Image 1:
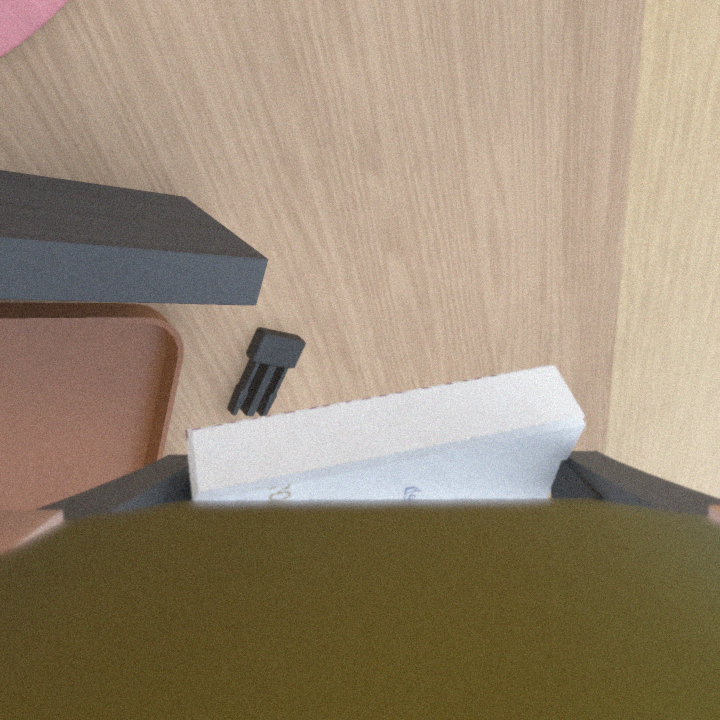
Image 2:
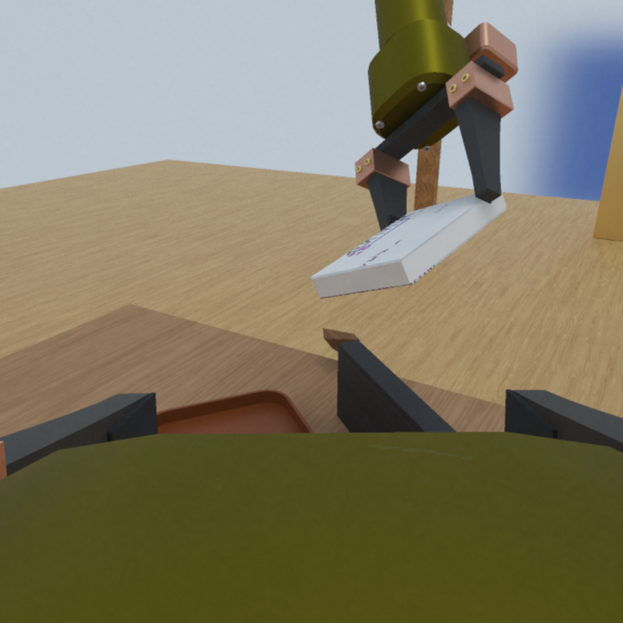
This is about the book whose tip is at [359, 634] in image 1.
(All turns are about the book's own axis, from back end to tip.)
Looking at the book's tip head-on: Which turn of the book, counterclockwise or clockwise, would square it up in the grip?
Counterclockwise
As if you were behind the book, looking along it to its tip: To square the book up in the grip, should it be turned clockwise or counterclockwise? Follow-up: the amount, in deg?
Clockwise, 15°
